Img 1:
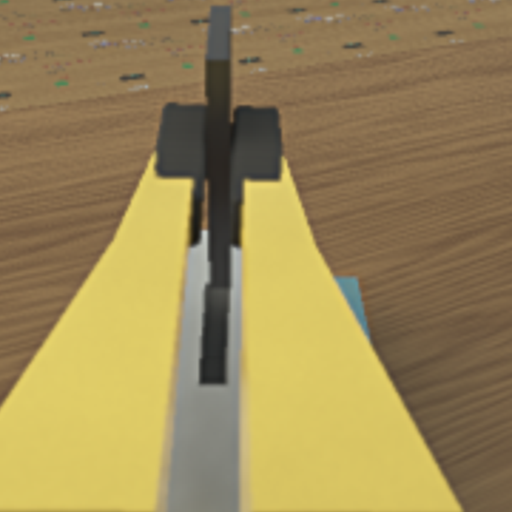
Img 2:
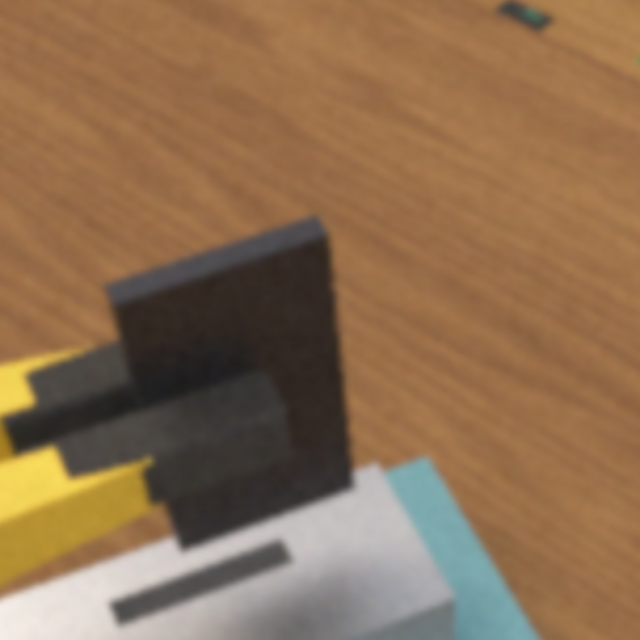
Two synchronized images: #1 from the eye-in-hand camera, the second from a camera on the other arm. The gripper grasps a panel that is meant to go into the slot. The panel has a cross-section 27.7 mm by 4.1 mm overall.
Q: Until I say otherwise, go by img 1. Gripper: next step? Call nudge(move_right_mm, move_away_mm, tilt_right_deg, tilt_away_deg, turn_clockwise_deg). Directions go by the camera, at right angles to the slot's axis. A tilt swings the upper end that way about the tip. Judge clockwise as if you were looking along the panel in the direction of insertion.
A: nudge(-0.4, -11.5, 3, 0, 0)

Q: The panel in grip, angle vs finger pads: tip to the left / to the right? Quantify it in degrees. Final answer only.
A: right, 3°
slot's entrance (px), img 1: [215, 330]
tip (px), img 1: [221, 245]
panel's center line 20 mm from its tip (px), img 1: [220, 156]
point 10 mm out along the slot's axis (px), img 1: [217, 286]
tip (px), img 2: [264, 512]
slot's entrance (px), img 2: [201, 582]
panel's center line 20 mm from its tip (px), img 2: [246, 413]
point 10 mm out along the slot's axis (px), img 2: [191, 541]
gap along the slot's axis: 11 mm
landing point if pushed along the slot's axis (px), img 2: [272, 558]
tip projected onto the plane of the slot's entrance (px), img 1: [219, 292]
